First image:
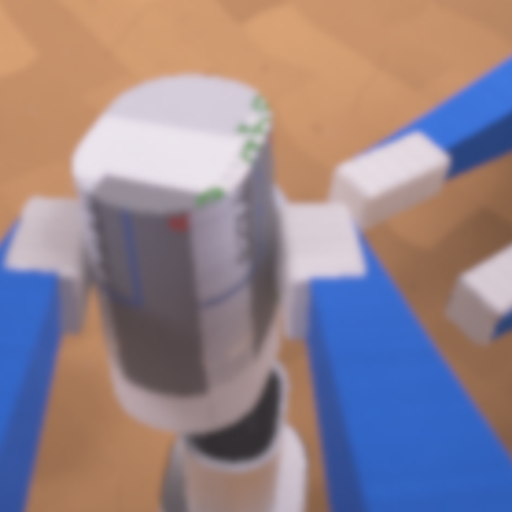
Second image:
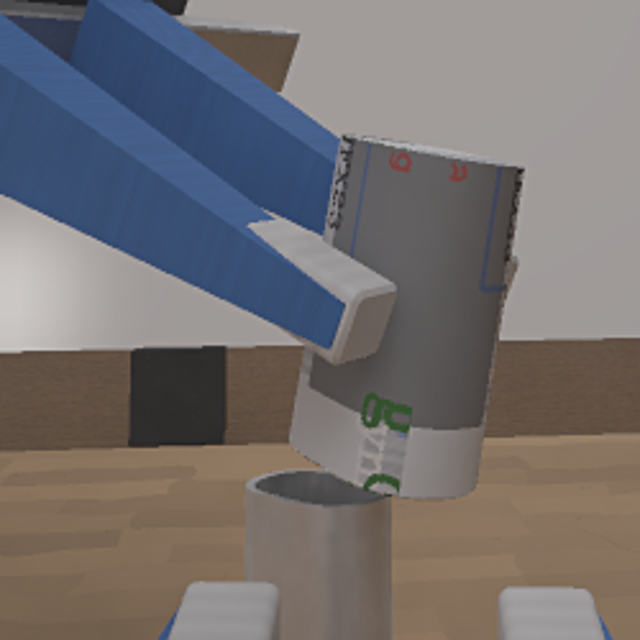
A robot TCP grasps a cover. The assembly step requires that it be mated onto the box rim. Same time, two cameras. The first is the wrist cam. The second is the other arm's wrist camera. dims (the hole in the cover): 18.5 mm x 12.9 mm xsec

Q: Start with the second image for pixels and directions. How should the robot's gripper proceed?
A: Swing the cover's rear end 10 degrees left and 3 degrees to the far side, pivoting on its lower end. Roll it 11 degrees counterclockwise, as seen from its rear end. Move the cover 6.7 mm left. Then push it straight on.

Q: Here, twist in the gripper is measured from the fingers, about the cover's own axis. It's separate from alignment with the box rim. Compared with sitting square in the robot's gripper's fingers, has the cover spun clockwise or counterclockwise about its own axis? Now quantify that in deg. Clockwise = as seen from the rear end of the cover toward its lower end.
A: clockwise, 20 degrees
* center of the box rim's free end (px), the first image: (236, 407)
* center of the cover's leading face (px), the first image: (198, 360)
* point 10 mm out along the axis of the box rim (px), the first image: (237, 365)
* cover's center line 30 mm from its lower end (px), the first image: (177, 164)
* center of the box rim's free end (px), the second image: (318, 487)
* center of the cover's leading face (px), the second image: (381, 462)
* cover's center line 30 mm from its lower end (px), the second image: (426, 180)
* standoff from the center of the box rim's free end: 2.2 mm
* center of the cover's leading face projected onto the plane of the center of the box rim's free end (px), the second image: (381, 485)
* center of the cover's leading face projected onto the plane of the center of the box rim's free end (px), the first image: (199, 370)

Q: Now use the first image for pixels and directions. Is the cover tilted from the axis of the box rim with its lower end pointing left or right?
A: right

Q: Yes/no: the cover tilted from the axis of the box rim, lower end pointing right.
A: yes

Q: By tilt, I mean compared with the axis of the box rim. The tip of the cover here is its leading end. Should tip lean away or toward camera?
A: away

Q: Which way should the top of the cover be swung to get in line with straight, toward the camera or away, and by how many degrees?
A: Toward the camera, 10°
